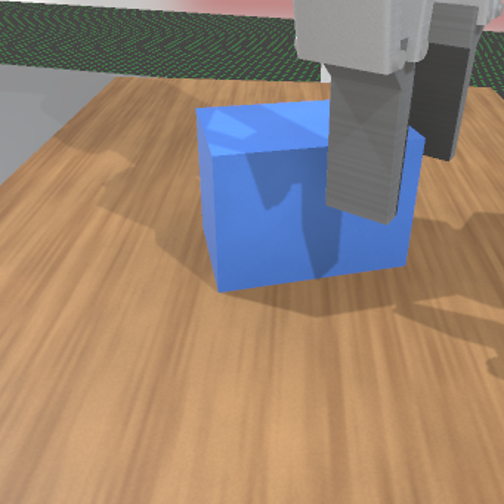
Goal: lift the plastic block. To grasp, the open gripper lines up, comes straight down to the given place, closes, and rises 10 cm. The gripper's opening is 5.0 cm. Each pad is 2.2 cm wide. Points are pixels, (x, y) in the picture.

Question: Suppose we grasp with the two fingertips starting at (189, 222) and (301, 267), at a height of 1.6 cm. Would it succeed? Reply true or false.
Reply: false
